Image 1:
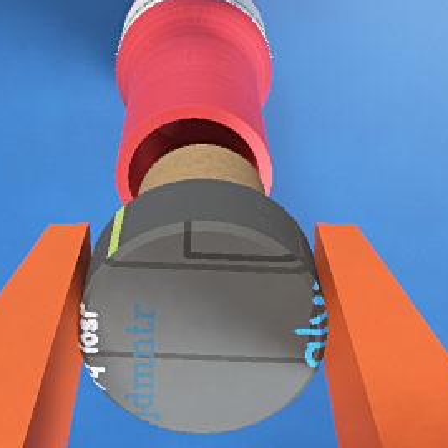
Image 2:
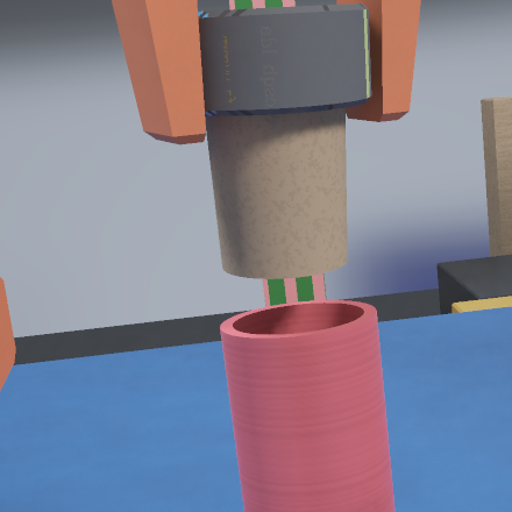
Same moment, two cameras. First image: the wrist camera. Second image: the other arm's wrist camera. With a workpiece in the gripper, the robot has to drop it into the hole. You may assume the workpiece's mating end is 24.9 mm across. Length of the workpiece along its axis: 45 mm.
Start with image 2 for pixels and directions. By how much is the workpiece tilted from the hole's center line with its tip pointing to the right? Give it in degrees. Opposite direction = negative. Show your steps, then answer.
Tip at (285, 263)
30 mm back along its center line: (274, 99)
If it were straight, that would be at (266, 99)
The difference has a component of 7.7 px to the right
At about 5.56 px/mm, that's 7.7 / 5.56 = 1.4 mm
Its back end leans asin(1.4 / 30) = 3° that way, so its tip points to the left
Answer: -3
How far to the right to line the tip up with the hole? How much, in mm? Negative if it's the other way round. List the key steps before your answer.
Tip at (285, 263), hole at (298, 317)
Gap along the axis ≈ 11.0 mm
Pushed straight in, it lands at (291, 319)
Its miss has a component of 7.0 px to the left
Scale that way ≈ 5.22 px/mm
Offset = 7.0 / 5.22 = 1.3 mm
Answer: 1.3
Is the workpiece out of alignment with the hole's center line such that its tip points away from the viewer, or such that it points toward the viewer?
away
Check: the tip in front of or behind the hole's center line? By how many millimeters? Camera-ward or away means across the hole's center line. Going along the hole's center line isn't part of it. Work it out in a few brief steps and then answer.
Image 2: tip at (285, 263), hole at (298, 317)
Image 1: tip at (202, 205), hole at (193, 178)
Let g be the gap along the axis, d the offset away from image 2's camera, and s the offset to the right in image 2
s ≈ -1.3 mm
In image 2 it looks 10.5 mm out along the axis: 0.98 g + 0.22 d = 10.5
In image 1 it looks 4.9 mm out along the axis: 0.45 g + 0.8 d - 0.4 s = 4.9
Solving: g = 10.9 mm, d = -0.6 mm
Answer: in front, 0.6 mm
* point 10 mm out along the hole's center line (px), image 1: (193, 203)
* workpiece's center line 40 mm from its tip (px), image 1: (202, 318)
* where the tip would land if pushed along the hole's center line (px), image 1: (201, 177)
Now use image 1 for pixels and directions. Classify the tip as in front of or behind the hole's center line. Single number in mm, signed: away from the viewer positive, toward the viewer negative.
-0.1
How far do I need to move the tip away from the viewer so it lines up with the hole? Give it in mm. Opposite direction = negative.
0.1
